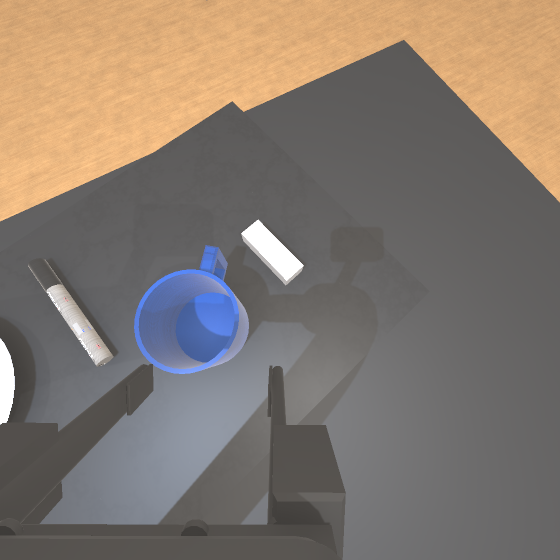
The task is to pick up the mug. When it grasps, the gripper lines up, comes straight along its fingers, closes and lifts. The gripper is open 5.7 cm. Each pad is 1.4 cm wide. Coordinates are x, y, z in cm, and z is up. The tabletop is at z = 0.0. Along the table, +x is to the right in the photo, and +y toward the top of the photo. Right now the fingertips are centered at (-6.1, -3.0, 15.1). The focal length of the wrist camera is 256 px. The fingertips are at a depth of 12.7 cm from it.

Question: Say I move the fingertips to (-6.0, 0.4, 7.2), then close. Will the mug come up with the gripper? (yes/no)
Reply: yes

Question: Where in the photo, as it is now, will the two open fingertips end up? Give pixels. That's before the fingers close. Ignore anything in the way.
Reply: (203, 322) and (272, 323)

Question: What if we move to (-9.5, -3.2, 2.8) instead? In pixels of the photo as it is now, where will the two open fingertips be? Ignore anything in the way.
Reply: (176, 364) and (236, 365)

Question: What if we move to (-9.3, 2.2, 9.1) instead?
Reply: (156, 296) and (230, 297)

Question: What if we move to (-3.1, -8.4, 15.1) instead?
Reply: (207, 505) and (335, 505)

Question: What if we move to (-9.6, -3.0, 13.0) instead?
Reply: (108, 372) and (208, 374)

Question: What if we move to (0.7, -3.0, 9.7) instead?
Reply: (286, 367) and (366, 368)

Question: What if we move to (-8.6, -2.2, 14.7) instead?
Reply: (110, 359) and (221, 361)

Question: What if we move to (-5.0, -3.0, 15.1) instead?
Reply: (176, 377) and (292, 378)

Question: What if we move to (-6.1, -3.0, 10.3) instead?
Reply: (186, 368) and (270, 369)
